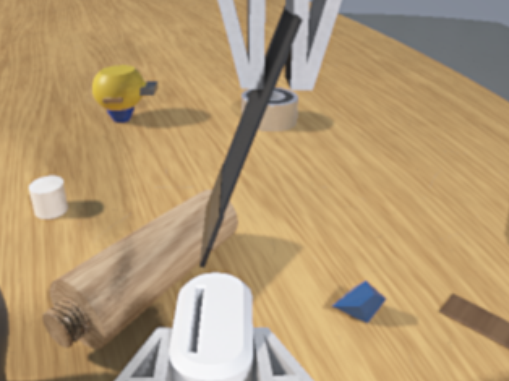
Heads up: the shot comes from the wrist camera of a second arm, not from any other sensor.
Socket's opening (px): [196, 316]
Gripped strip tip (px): [205, 234]
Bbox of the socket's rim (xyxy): [188, 286, 204, 352]
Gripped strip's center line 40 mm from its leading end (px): [286, 27]
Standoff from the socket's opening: 18 mm
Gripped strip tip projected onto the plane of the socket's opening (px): [207, 317]
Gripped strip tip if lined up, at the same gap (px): [193, 234]

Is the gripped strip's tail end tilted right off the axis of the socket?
Yes

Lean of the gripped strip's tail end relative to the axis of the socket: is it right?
Yes

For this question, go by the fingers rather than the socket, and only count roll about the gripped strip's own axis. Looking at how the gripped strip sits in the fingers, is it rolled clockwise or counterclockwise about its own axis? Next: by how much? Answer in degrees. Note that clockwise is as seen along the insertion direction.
Clockwise, 0.5°

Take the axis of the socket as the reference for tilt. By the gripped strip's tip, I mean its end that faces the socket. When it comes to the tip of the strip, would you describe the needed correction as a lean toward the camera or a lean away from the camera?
Toward

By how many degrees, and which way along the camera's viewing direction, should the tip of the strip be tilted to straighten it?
4.4° toward the camera

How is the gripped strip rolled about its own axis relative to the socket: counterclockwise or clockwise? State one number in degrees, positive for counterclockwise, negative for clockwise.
0.8
